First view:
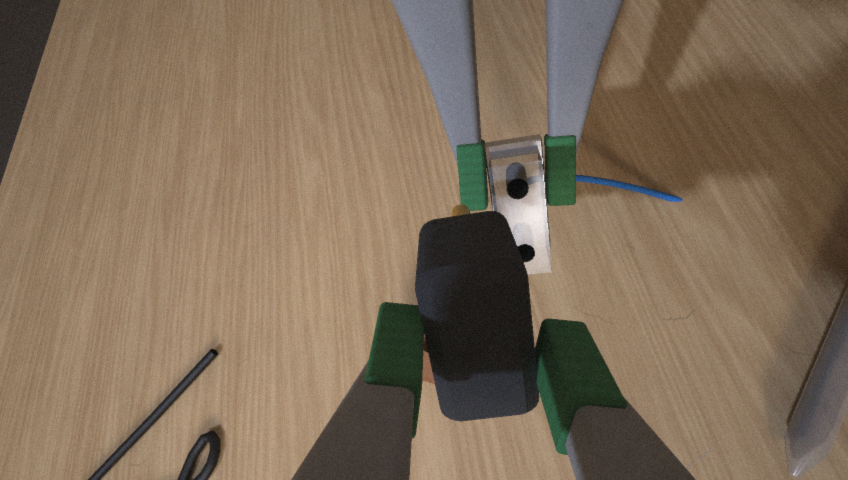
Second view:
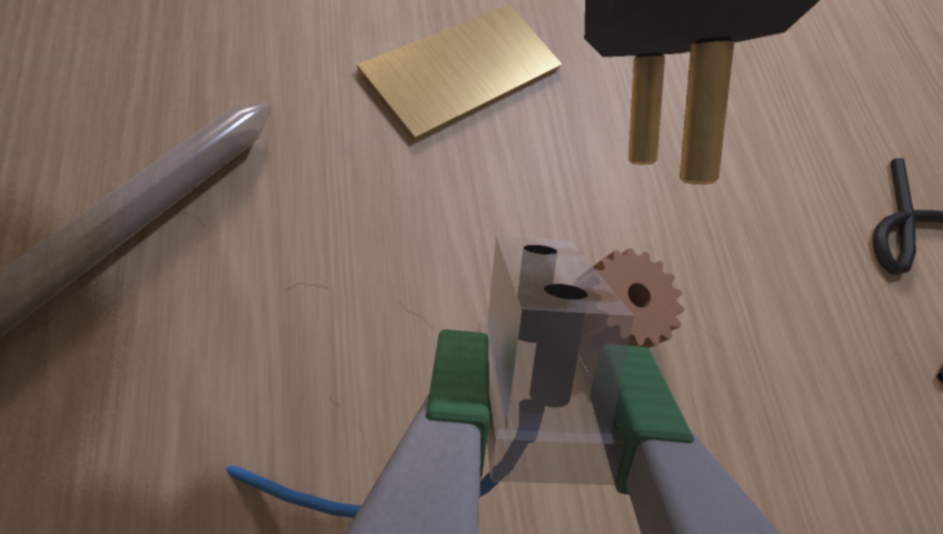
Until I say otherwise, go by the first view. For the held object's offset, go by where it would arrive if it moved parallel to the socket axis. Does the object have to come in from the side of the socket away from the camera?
Yes
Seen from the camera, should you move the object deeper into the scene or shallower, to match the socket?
Shallower
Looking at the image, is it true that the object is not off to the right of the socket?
Yes
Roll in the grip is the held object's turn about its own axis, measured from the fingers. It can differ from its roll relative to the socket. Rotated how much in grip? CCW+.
+16°
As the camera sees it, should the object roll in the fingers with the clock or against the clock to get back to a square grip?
with the clock
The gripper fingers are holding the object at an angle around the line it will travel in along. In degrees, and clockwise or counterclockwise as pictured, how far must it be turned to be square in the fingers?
16 degrees, clockwise
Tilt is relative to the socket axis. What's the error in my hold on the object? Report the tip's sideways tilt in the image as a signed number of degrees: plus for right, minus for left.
-7°
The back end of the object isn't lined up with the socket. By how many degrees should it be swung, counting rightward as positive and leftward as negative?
-7°
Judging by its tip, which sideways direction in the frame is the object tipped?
Left
